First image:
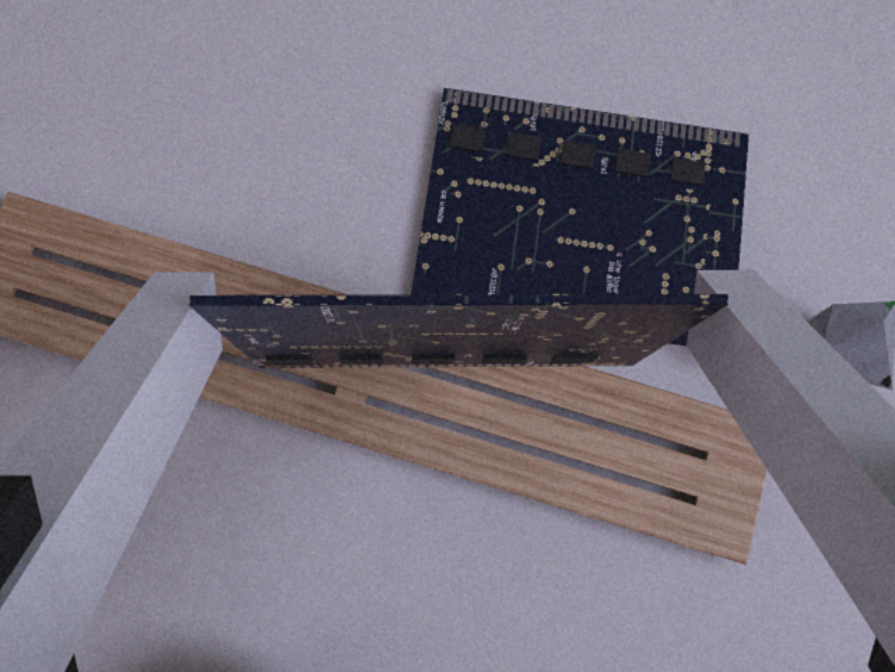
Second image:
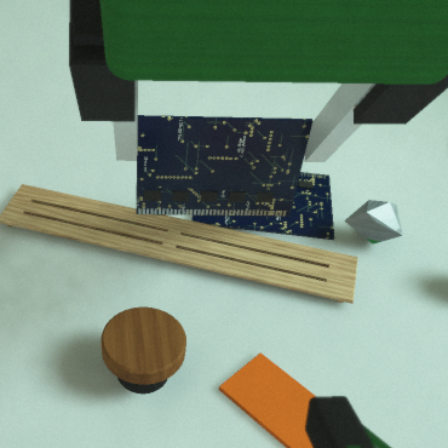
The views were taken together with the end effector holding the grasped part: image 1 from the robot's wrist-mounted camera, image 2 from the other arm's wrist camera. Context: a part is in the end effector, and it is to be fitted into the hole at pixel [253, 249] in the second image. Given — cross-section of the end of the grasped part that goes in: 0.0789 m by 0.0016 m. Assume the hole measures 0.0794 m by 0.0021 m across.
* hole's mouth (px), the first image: [542, 406]
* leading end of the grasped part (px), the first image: [447, 363]
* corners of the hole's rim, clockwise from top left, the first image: [385, 353], [703, 450], [701, 459], [383, 362]
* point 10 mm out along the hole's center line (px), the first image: [549, 400]
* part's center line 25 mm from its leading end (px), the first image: [452, 341]
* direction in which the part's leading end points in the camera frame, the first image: [-0.04, 0.19, 0.98]
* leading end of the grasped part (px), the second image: [213, 214]
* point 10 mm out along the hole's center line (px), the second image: [256, 235]
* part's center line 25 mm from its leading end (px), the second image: [218, 175]
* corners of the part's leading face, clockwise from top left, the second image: [139, 212], [285, 214], [286, 216], [139, 214]
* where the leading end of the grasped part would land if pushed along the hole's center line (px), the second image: [209, 239]
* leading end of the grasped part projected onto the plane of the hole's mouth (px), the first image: [445, 376]

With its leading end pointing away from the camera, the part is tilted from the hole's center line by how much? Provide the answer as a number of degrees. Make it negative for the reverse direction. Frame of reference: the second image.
1

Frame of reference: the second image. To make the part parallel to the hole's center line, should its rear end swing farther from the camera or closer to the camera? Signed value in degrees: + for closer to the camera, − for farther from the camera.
-1

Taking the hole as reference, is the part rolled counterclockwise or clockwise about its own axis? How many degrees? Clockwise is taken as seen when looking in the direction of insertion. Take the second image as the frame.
17 deg counterclockwise

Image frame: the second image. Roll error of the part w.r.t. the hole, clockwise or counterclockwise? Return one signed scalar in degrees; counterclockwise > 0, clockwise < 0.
17

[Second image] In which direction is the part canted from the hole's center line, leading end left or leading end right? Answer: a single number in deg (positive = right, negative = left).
0

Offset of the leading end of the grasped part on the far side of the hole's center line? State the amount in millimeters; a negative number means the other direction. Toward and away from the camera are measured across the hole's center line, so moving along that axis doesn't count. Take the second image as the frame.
2.1

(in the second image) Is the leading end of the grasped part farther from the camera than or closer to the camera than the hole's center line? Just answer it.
farther
